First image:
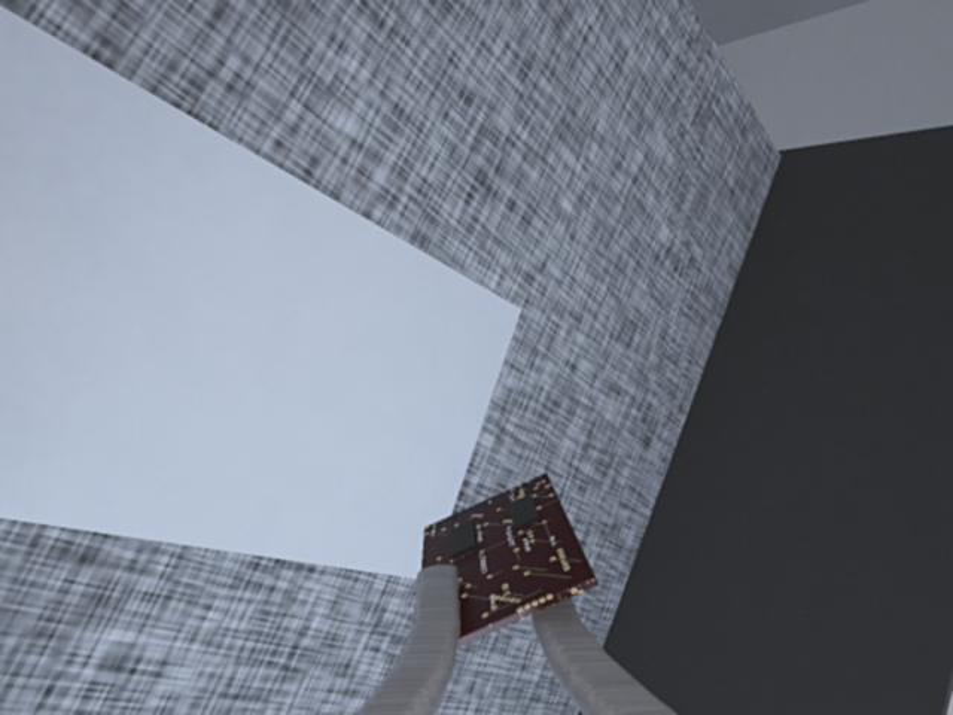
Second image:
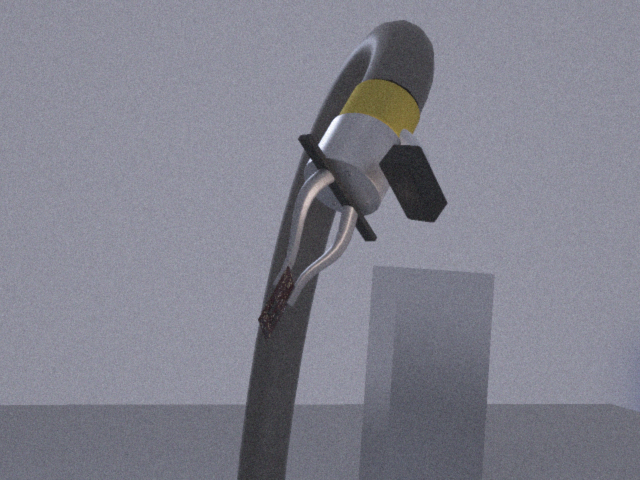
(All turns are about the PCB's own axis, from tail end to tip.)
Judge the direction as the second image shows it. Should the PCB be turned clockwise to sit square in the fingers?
No
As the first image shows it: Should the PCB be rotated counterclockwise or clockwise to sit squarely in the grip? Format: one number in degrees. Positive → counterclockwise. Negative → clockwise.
-24
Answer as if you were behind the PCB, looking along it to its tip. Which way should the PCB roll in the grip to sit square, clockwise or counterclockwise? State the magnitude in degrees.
24 degrees clockwise
